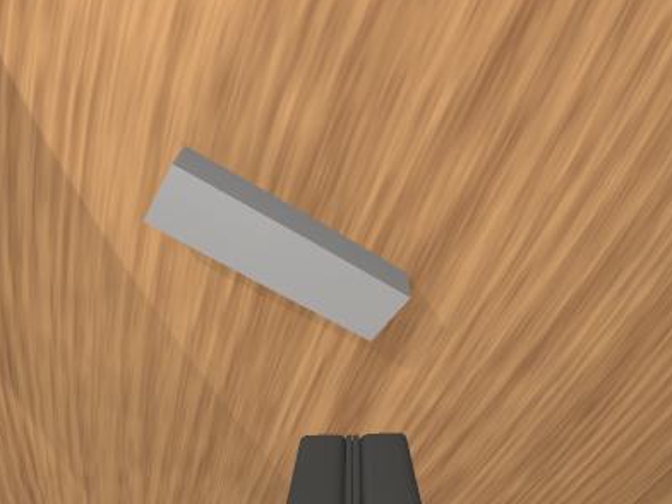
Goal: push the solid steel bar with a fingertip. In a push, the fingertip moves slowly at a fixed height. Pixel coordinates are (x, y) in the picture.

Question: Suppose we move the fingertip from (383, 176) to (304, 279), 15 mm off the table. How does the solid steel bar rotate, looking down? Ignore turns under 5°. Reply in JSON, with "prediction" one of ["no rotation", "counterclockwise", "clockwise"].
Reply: {"prediction": "clockwise"}
